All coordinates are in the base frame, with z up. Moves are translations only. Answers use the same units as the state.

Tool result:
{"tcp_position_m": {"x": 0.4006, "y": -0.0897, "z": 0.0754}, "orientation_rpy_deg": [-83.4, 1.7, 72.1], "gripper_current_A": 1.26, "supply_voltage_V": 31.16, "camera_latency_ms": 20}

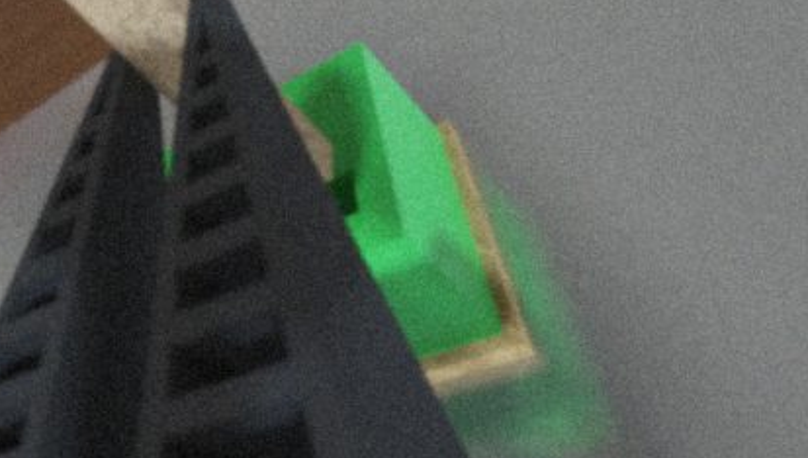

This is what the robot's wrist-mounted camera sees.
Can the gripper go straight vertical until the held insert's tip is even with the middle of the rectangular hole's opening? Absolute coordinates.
{"x": 0.4006, "y": -0.0897, "z": 0.0704}
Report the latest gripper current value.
1.26 A
